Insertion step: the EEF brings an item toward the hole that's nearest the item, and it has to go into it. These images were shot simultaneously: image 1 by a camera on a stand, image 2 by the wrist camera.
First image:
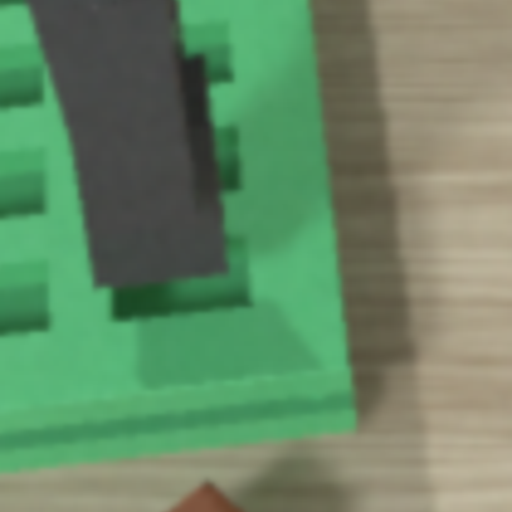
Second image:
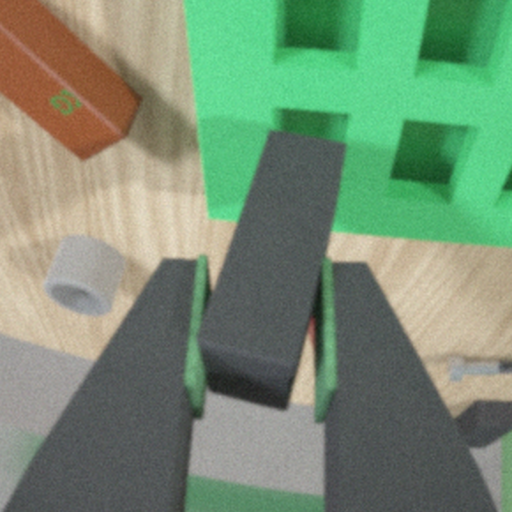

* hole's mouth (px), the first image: [179, 278]
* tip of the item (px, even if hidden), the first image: [159, 248]
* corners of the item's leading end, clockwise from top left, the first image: [94, 222], [220, 209], [225, 274], [97, 288]
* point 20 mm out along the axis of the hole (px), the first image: [167, 199]
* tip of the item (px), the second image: [305, 174]
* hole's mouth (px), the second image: [308, 153]
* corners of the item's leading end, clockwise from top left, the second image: [273, 129], [344, 142], [332, 214], [271, 202]
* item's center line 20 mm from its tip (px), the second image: [281, 259]
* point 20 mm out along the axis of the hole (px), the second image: [300, 230]
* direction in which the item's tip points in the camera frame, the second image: [0.30, -0.72, 0.63]
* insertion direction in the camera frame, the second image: [0.19, -0.72, 0.66]
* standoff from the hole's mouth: 0.0084 m
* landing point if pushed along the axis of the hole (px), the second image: [308, 144]
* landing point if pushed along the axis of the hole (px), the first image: [164, 281]
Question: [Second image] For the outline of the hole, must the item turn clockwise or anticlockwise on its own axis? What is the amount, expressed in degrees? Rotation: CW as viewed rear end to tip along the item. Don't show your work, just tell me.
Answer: 0°
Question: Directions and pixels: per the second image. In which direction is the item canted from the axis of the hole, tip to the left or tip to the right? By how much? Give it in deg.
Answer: right, 7°
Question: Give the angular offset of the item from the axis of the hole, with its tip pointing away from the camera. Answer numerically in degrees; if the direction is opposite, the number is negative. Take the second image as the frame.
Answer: -1
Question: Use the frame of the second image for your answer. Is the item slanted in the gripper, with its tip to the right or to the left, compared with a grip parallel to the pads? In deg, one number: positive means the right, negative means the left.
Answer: 13
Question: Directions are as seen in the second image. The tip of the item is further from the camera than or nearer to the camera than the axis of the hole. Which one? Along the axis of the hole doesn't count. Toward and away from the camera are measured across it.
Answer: nearer
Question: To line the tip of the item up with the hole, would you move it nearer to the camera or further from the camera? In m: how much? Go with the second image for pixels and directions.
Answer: further, 0.0026 m
